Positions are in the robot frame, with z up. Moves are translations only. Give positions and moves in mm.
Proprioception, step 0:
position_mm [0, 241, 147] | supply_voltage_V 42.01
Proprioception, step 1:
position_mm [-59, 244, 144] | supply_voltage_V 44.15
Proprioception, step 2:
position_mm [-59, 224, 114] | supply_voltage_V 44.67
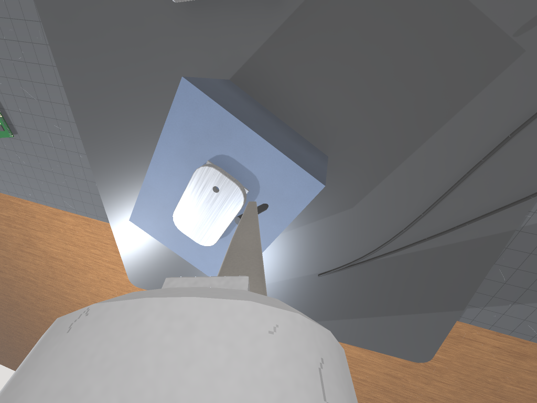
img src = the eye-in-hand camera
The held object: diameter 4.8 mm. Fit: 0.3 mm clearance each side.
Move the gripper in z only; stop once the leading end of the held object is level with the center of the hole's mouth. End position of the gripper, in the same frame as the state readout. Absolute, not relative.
[-59, 224, 103]
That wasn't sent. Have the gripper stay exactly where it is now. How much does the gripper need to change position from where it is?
[0, 0, 0]
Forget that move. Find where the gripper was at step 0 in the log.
[0, 241, 147]
